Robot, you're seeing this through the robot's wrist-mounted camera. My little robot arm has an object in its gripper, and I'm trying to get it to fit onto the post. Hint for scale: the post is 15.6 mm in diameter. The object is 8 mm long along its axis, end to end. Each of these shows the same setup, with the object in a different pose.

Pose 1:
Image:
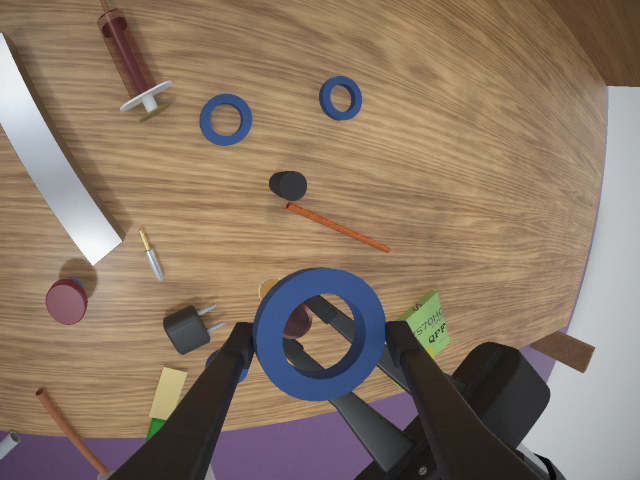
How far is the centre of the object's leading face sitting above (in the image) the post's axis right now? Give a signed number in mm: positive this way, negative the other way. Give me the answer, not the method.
1.3

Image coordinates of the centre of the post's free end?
(293, 321)

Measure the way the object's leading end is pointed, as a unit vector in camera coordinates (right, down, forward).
[-0.35, 0.04, 0.94]

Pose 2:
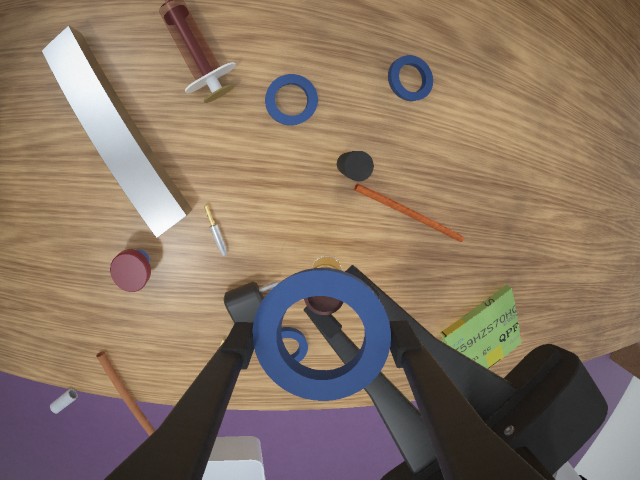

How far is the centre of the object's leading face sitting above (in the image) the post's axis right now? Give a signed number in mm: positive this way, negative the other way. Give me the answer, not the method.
-8.6

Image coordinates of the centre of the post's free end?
(324, 295)

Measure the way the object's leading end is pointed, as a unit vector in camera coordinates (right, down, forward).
[0.08, -0.02, 1.00]

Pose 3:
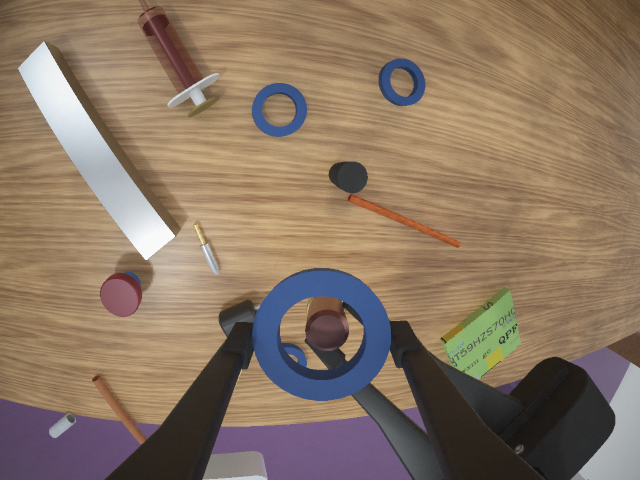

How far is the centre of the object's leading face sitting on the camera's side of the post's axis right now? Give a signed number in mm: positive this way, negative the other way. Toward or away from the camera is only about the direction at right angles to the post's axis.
2.6

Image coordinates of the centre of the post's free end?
(327, 332)

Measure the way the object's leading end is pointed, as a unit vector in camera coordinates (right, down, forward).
[0.01, -0.03, 1.00]

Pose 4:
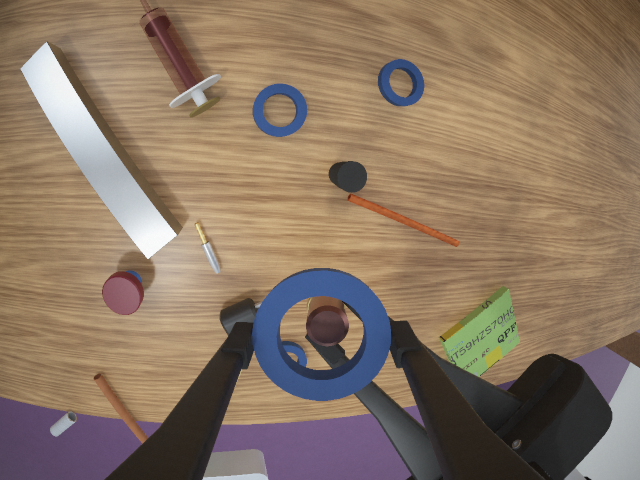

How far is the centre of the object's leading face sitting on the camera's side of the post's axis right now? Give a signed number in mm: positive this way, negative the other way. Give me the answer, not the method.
1.8

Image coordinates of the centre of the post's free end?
(327, 327)

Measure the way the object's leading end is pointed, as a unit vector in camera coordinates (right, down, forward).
[0.00, -0.03, 1.00]

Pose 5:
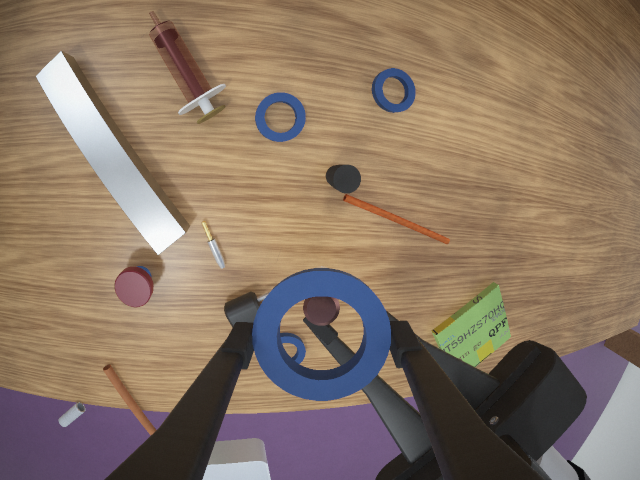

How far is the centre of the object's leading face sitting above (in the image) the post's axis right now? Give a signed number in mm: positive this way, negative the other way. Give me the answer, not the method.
0.0

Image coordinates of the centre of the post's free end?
(321, 309)

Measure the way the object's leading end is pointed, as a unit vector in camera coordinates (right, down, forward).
[0.00, -0.03, 1.00]

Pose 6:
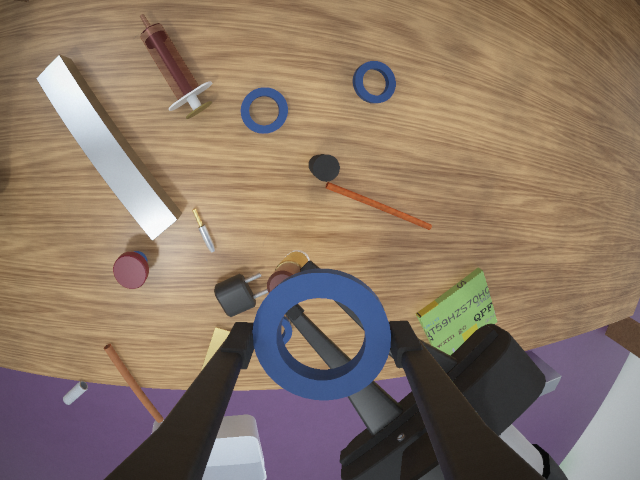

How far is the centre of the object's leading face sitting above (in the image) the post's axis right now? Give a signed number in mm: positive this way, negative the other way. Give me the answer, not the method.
-3.5

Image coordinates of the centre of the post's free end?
(282, 287)

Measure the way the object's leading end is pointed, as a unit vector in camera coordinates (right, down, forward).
[0.09, -0.08, 0.99]

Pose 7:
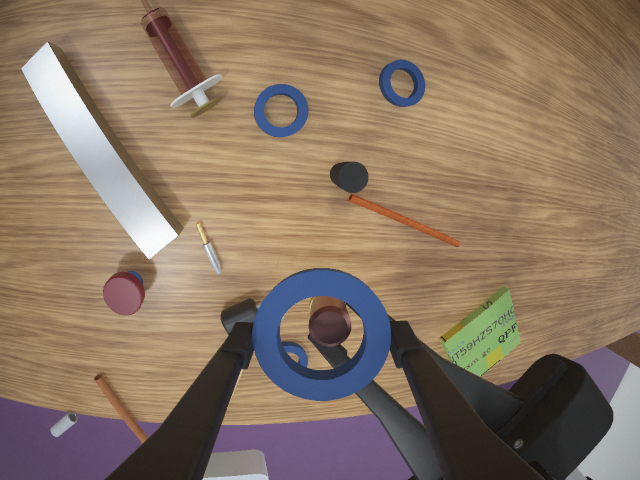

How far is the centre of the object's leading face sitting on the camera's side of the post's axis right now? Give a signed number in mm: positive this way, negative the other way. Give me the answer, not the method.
2.0

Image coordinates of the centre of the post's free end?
(330, 327)

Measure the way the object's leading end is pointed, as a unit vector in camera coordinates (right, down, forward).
[0.00, -0.02, 1.00]

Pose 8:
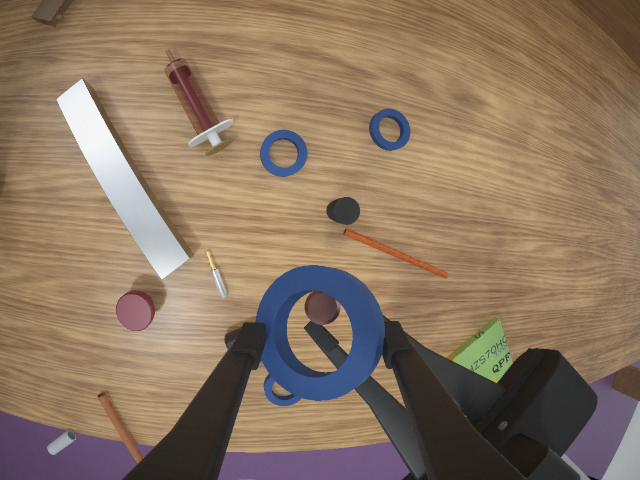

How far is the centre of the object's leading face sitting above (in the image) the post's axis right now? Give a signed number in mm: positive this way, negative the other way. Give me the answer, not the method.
-6.4

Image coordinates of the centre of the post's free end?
(322, 307)

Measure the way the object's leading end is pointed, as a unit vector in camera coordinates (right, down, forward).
[0.45, 0.15, 0.88]
